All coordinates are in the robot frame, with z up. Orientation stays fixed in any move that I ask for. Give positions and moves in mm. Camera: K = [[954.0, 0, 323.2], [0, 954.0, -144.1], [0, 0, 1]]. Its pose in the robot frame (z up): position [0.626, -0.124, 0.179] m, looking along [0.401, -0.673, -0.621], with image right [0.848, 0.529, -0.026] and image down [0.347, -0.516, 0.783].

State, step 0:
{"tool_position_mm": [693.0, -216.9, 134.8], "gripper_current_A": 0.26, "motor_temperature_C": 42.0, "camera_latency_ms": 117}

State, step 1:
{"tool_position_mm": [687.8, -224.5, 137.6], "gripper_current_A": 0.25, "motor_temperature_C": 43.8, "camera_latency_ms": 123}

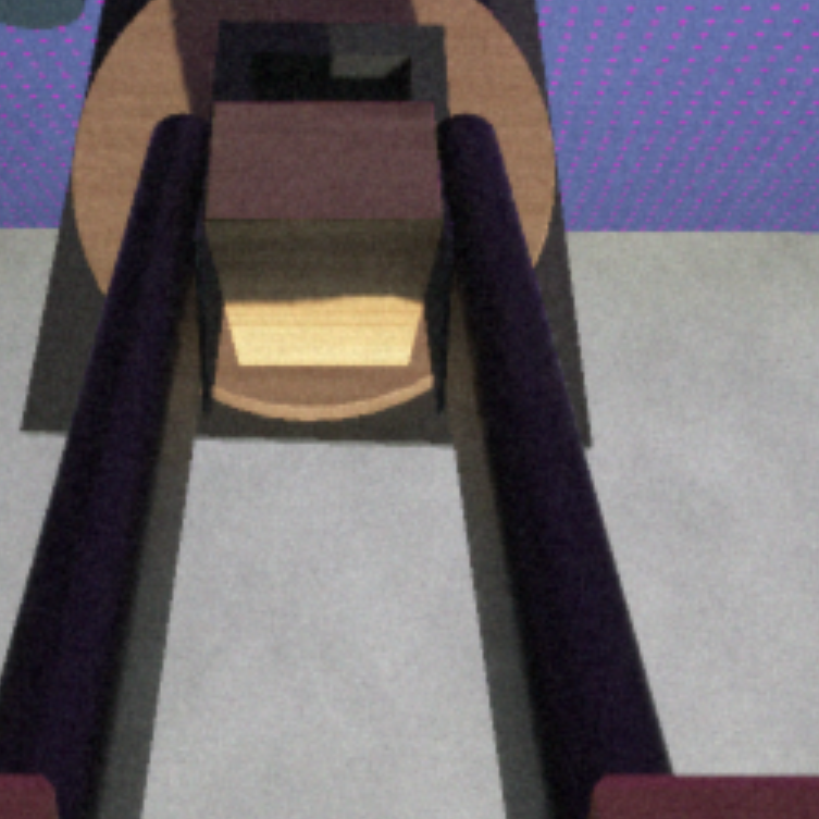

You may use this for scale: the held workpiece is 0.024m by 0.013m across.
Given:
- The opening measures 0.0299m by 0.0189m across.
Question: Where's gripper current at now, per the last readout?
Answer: 0.25 A
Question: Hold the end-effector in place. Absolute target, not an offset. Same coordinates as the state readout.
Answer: [687.8, -224.5, 137.6]
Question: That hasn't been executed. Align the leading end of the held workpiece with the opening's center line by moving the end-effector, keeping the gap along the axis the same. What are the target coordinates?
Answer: [687.8, -224.5, 99.0]
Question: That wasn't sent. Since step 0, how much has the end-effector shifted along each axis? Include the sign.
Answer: [-5.2, -7.6, 2.8]
